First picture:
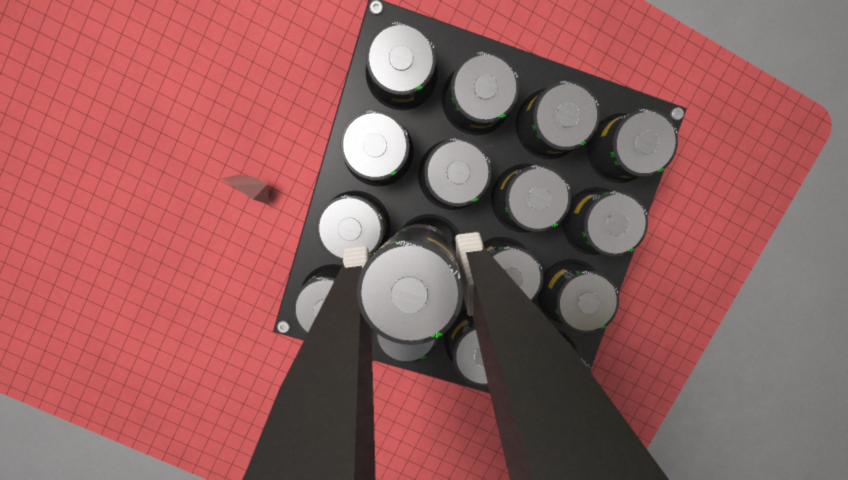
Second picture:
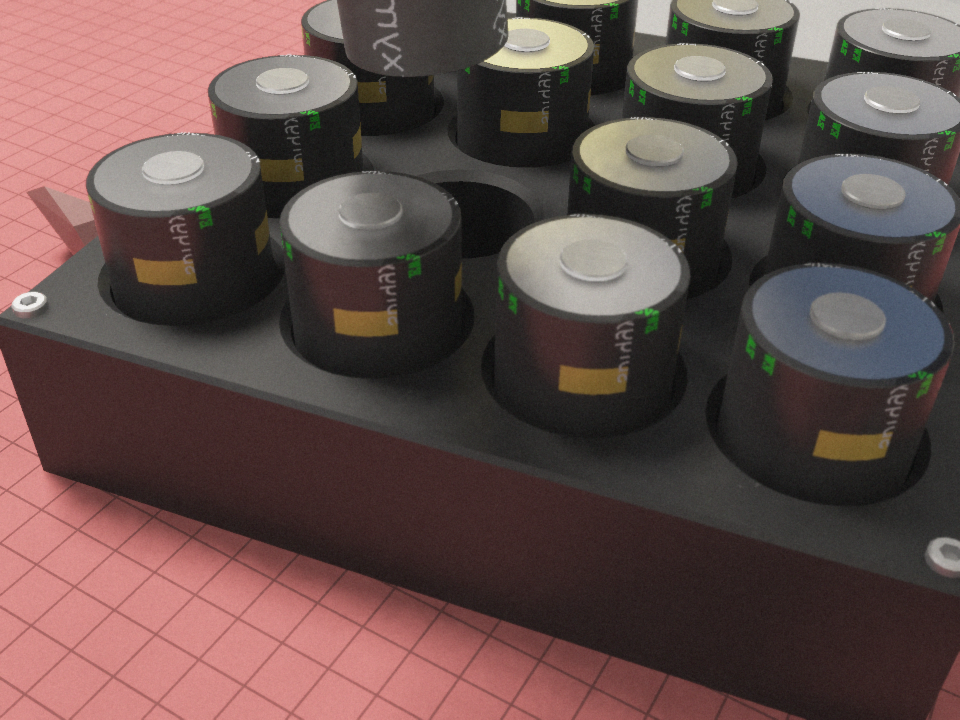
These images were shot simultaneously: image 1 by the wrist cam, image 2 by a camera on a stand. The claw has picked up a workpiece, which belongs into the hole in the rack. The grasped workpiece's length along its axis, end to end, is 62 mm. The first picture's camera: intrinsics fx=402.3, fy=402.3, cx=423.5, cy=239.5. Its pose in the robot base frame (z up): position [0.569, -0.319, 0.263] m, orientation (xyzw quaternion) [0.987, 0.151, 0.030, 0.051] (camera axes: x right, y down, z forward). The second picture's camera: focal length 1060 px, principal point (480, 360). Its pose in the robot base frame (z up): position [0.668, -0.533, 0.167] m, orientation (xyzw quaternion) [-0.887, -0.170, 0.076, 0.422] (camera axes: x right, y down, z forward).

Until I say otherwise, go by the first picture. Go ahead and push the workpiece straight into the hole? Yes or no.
No. Swing the workpiece's tail end 5° to the right, pivoting on its tip. Shift the workpiece 6.3 mm to the right. Then push it straight in.
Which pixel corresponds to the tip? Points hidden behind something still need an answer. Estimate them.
(420, 260)
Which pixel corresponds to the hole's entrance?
(429, 248)
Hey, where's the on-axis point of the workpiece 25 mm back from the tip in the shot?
(416, 270)
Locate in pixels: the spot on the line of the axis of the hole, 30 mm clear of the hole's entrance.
(432, 256)
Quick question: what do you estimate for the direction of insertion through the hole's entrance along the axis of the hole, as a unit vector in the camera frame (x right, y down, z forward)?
[-0.04, -0.11, 0.99]
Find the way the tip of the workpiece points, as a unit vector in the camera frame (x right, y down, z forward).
[0.05, -0.12, 0.99]
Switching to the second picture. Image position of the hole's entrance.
(459, 211)
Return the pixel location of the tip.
(427, 42)
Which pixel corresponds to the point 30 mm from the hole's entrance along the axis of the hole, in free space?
(458, 86)
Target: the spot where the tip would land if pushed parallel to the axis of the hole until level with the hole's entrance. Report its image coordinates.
(431, 210)
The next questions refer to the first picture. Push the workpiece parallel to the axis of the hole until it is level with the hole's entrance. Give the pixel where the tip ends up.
(417, 248)
